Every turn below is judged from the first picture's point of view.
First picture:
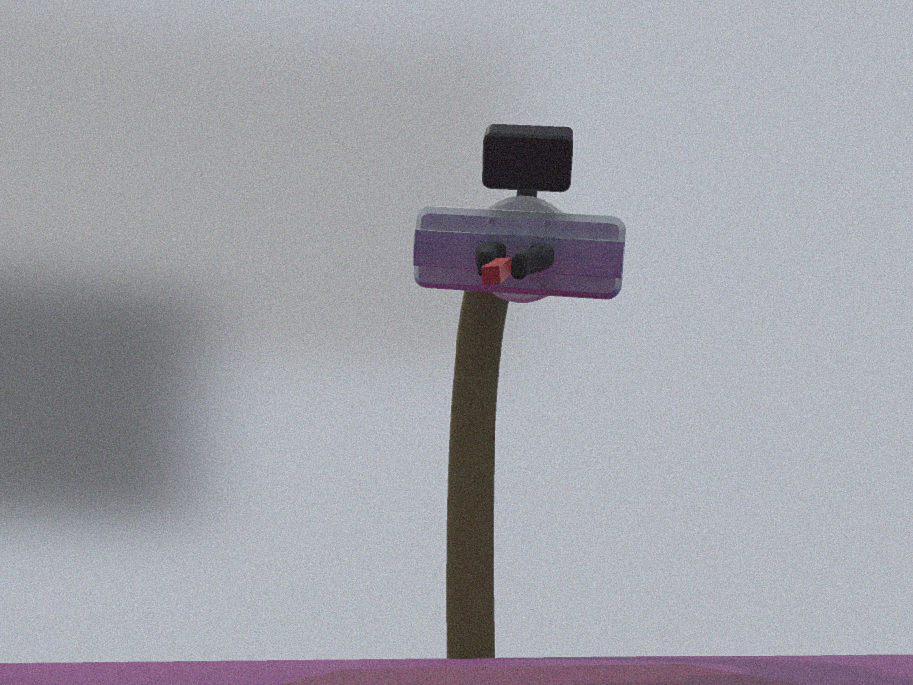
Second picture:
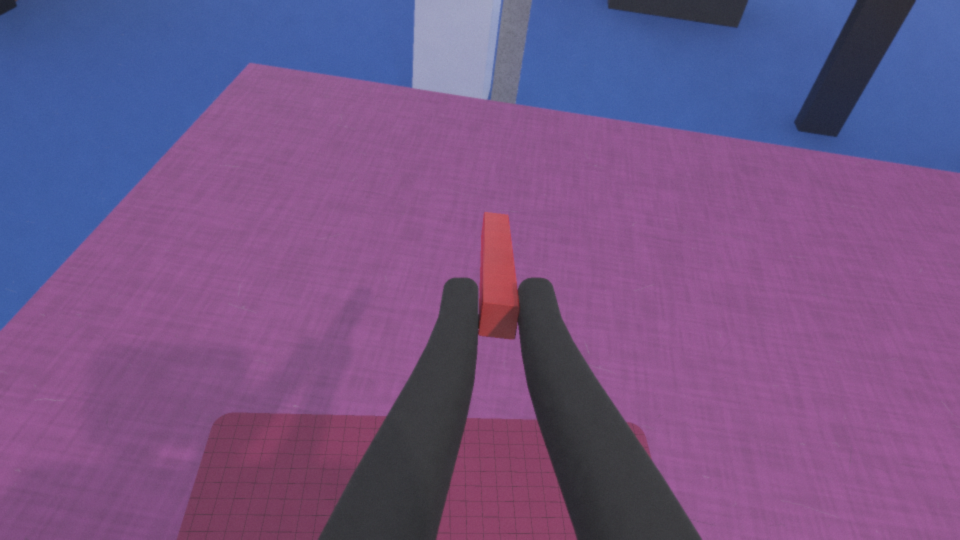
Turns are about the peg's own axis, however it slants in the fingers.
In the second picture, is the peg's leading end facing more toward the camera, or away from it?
Away

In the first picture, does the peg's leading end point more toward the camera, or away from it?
Toward

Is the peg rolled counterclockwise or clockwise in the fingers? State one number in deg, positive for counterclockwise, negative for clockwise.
7
